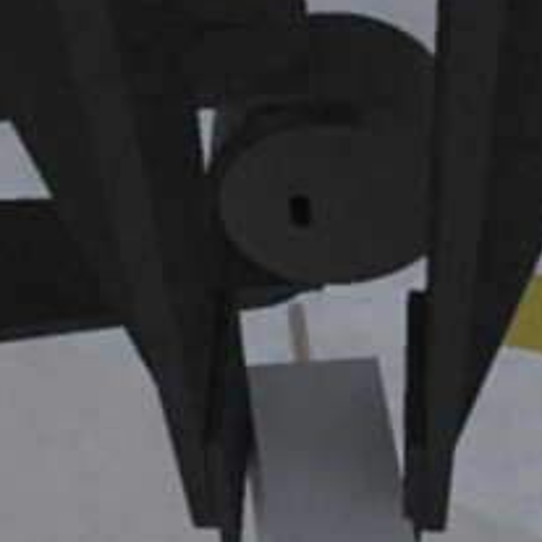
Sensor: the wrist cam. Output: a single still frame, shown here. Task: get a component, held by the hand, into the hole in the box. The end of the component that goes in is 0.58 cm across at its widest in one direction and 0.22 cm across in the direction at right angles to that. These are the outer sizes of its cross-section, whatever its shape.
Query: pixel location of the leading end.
(294, 316)
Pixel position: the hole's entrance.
(300, 211)
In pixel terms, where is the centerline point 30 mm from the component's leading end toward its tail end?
(326, 508)
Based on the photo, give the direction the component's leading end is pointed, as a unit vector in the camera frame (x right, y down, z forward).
[-0.16, -0.84, 0.53]
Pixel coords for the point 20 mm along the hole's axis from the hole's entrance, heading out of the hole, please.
(293, 321)
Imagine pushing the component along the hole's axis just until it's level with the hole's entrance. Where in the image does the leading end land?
(301, 204)
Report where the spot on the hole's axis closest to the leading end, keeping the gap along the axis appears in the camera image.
(293, 323)
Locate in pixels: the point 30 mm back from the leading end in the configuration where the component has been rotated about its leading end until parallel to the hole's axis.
(282, 508)
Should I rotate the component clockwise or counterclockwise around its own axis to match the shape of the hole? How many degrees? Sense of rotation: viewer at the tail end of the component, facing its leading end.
counterclockwise, 6°
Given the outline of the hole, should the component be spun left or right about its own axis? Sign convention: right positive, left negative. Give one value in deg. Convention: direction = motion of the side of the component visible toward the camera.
-6
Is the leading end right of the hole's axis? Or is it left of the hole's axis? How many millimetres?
right, 0.1 mm
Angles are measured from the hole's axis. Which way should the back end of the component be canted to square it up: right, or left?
It should be canted left.
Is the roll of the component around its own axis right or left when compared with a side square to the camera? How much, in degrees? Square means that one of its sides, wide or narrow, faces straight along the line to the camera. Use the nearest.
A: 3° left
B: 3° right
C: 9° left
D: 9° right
D
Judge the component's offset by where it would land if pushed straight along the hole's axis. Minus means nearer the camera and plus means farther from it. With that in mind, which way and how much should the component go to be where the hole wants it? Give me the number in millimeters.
+1.5 mm
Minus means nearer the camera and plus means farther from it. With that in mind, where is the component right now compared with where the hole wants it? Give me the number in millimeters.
-1.5 mm
